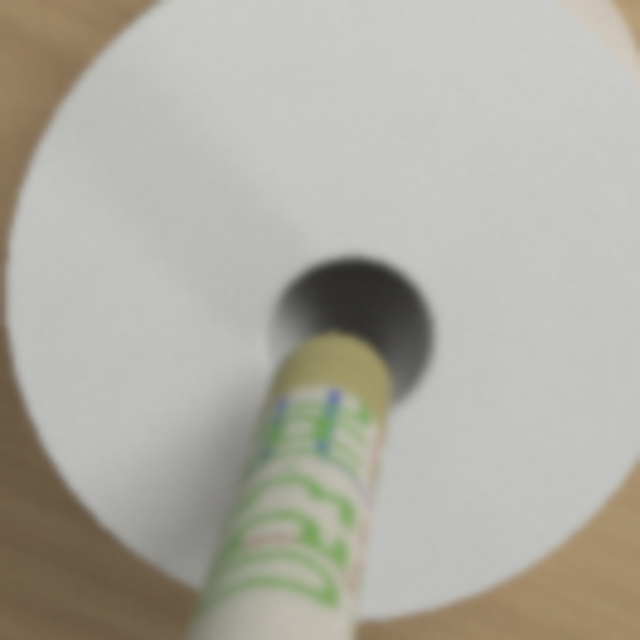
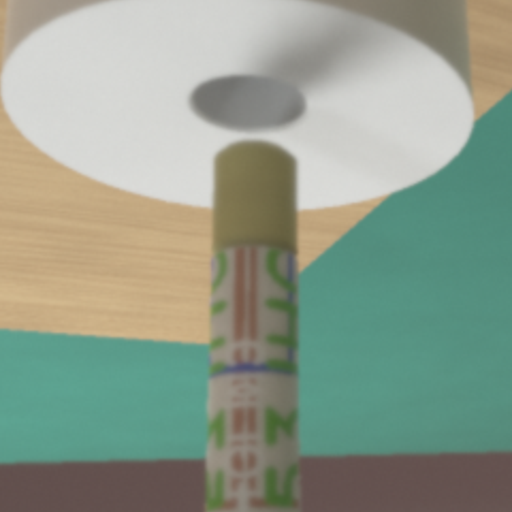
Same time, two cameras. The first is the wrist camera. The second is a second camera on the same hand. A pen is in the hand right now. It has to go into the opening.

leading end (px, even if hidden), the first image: (331, 391)
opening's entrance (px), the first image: (349, 341)
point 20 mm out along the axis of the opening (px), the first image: (327, 429)
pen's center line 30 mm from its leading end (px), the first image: (291, 554)
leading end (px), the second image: (256, 154)
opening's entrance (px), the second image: (250, 105)
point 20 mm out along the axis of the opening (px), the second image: (249, 270)
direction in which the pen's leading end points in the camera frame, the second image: [-0.06, -0.96, 0.27]
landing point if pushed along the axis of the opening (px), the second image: (256, 98)
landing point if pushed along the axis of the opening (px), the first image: (338, 362)

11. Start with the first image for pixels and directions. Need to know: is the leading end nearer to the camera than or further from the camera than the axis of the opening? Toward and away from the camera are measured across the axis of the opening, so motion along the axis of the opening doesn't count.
further

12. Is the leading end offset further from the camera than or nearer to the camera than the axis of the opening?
further

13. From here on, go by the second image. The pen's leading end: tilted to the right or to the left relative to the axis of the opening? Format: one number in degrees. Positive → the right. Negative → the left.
0

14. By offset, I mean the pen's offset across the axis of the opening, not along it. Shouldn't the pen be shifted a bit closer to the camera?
No
